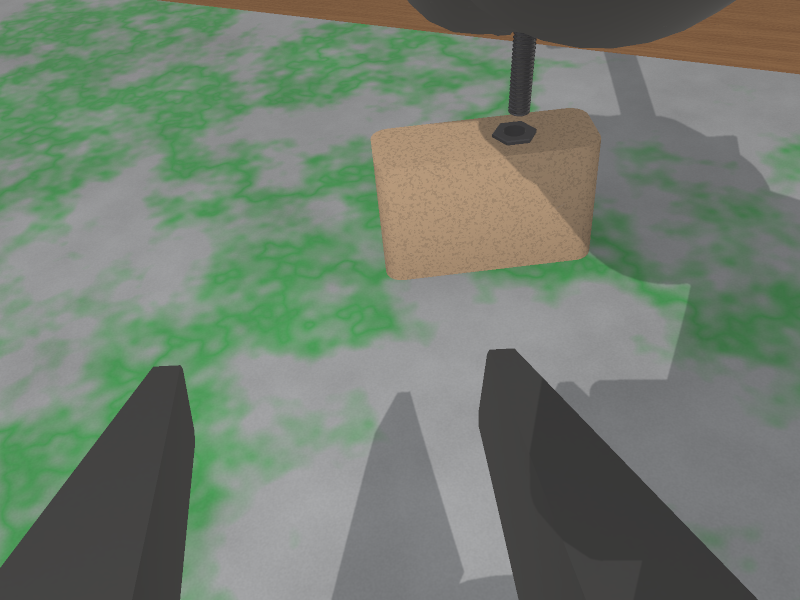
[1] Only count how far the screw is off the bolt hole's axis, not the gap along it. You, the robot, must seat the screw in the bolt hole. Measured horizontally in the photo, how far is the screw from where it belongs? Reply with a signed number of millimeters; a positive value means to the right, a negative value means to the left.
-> +1.4 mm
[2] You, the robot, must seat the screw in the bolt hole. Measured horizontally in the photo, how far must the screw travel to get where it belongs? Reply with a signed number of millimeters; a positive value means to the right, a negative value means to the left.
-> -1.4 mm
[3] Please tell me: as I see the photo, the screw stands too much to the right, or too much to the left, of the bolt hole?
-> Too much to the right
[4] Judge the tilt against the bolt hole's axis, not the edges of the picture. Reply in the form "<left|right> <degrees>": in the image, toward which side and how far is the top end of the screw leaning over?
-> right 3
